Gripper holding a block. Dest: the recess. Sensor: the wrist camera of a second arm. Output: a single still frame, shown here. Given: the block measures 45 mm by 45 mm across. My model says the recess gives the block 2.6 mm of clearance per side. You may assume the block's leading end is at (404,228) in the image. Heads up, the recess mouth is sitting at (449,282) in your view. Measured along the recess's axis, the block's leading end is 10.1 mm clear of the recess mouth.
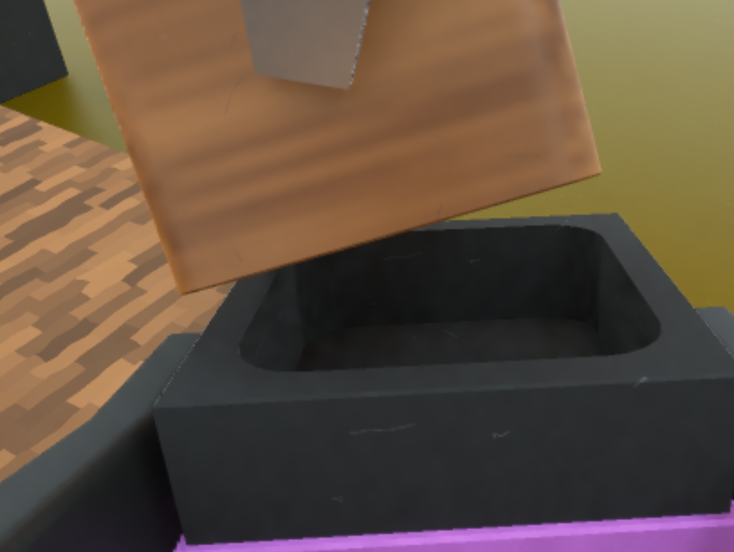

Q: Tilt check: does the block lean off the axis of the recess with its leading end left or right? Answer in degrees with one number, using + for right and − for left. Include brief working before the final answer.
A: Leading end at (404,228)
10 mm back along its center line: (380,148)
If it were straight, that would be at (398,147)
The difference has a component of 18.7 px left
At about 8.33 px/mm, that's 18.7 / 8.33 = 2.2 mm
Its tail end leans asin(2.2 / 10) = 13° that way, so its leading end points right
Answer: 13
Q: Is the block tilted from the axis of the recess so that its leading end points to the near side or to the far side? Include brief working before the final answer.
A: If it were straight, the block would be seen about 73° from end-on
It's seen about 89° from end-on
Its tail end leans 89 - 73 = 16° to the far side, so its leading end points to the near side
Answer: near side
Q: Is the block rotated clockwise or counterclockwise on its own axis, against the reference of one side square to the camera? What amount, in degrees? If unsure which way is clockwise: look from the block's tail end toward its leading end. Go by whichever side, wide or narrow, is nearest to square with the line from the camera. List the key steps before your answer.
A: Across its leading end, its midline runs from (233,278) to (578,178)
Square to the camera, that would run from (228,279) to (575,178)
So it's rolled about 5° clockwise
Answer: clockwise, 5°
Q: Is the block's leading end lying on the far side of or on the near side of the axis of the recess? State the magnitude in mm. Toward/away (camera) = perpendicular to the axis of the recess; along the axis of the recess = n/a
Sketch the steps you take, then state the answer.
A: Leading end at (404,228), recess at (449,282)
Gap along the axis ≈ 10.1 mm
Pushed straight in, it lands at (410,303)
Its miss has a component of 19.0 px to the near side
Scale that way ≈ 2.72 px/mm
Offset = 19.0 / 2.72 = 7.0 mm
Answer: near side, 7.0 mm
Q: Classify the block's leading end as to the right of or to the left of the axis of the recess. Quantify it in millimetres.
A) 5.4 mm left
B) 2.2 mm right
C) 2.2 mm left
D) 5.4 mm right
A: A
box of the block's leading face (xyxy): [162, 172, 612, 302]
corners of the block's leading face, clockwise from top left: (162,302), (277,263), (557,182), (612,172)
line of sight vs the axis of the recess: 69°
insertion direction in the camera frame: [0.03, 0.90, 0.44]
